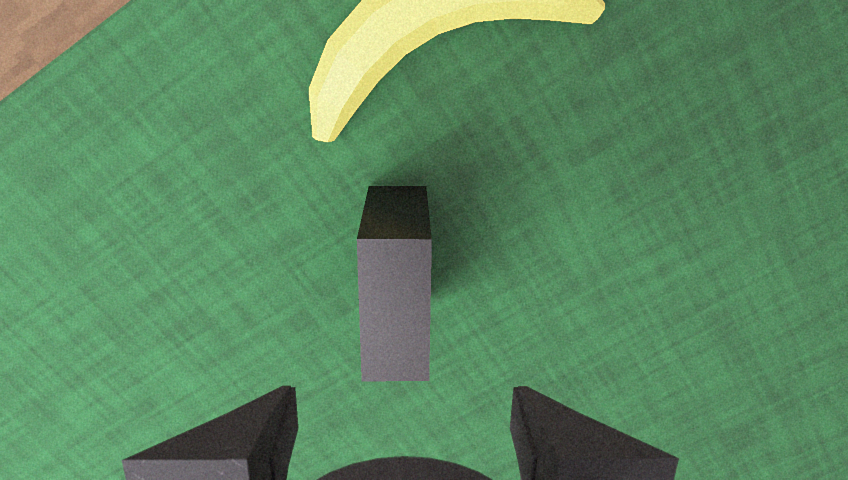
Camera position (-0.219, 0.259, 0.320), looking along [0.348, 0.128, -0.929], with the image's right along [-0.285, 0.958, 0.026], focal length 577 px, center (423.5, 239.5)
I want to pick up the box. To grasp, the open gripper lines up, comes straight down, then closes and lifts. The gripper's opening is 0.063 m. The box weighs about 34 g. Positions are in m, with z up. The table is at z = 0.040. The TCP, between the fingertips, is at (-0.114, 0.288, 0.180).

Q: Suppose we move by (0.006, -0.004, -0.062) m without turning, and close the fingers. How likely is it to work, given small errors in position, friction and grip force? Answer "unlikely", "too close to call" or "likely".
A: unlikely
